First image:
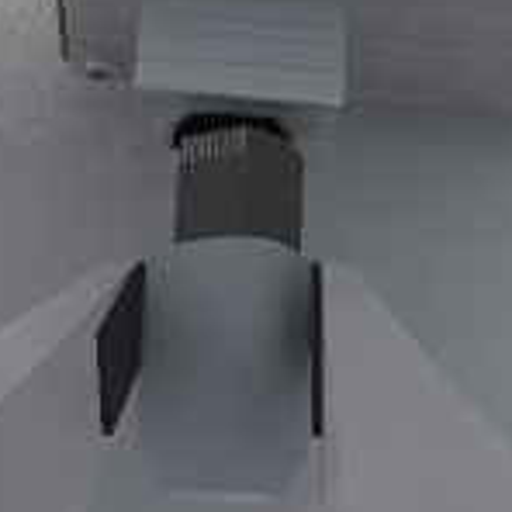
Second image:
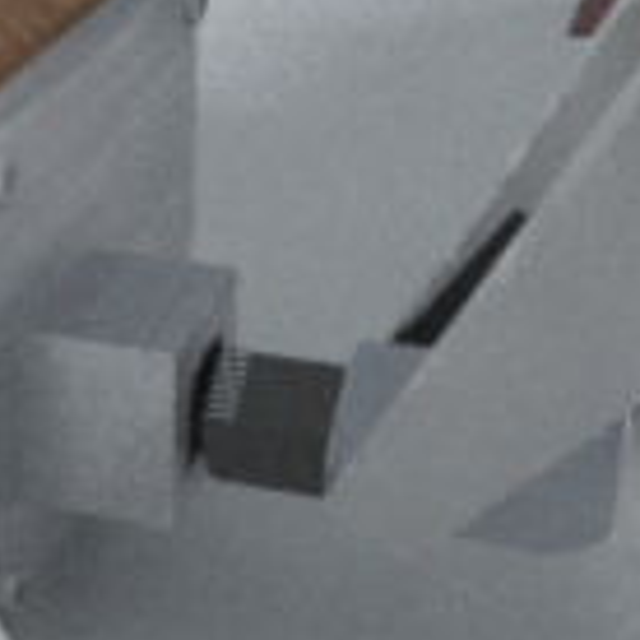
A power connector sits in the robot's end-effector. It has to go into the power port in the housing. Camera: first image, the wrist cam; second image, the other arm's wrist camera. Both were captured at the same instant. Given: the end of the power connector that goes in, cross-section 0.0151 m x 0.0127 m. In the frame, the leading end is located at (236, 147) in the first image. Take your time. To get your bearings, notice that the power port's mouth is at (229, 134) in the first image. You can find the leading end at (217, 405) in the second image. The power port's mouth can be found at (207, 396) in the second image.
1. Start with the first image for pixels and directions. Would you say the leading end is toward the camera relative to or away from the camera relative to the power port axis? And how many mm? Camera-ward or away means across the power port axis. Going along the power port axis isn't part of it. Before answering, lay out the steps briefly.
The first image: leading end at (236, 147), power port at (229, 134)
The second image: leading end at (217, 405), power port at (207, 396)
Let g be the gap along the axis, d the offset away from the first image's camera, and s the offset to the right in the first image
s ≈ 1.0 mm
In the first image it looks 1.8 mm out along the axis: 0.91 g + 0.4 d = 1.8
In the second image it looks 1.0 mm across the axis (down is positive): 0.84 d - 0.54 s = 1.0
Solving: g = 1.2 mm, d = 1.8 mm
Answer: Away, 1.8 mm

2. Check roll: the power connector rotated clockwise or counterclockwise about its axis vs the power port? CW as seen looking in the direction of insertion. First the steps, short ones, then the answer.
Across its leading end, its midline runs from (190, 154) to (284, 139)
Matched to the power port, that would run from (182, 142) to (289, 151)
So it's rolled about 34° counterclockwise
Answer: Counterclockwise

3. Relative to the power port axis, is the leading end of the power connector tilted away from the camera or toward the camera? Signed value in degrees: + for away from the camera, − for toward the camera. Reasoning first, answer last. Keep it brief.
Leading end at (236, 147)
30 mm back along its center line: (225, 356)
If it were straight, that would be at (225, 356)
The difference has a component of 0.0 px away from the camera
At about 1.64 px/mm, that's 0.0 / 1.64 = 0.0 mm
Its back end leans asin(0.0 / 30) = 0° that way
Answer: 0
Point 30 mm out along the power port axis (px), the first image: (218, 344)
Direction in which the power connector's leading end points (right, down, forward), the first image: [0.03, -0.96, 0.29]
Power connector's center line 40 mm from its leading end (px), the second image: (541, 458)
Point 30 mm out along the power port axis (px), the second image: (446, 434)
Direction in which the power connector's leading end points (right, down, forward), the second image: [-0.89, -0.14, 0.43]
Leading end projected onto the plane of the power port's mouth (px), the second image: (209, 404)
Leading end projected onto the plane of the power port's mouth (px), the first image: (236, 139)

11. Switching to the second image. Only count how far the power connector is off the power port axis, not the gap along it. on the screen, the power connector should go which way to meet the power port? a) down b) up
b

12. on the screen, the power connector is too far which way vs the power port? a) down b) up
a
